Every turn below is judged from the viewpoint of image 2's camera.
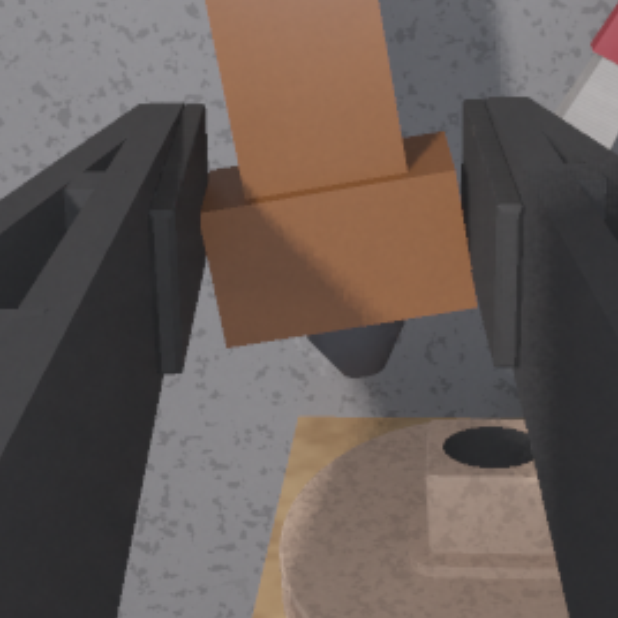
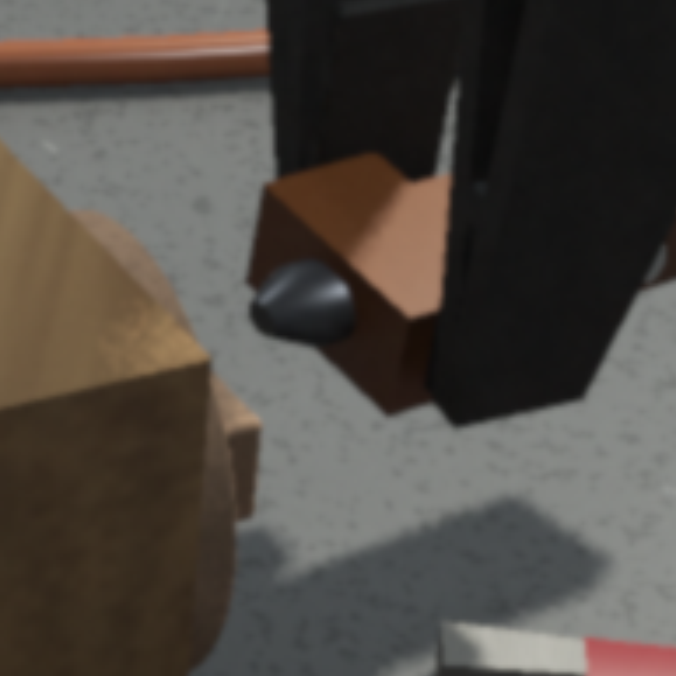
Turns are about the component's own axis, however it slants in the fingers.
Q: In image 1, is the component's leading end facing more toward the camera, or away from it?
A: Away
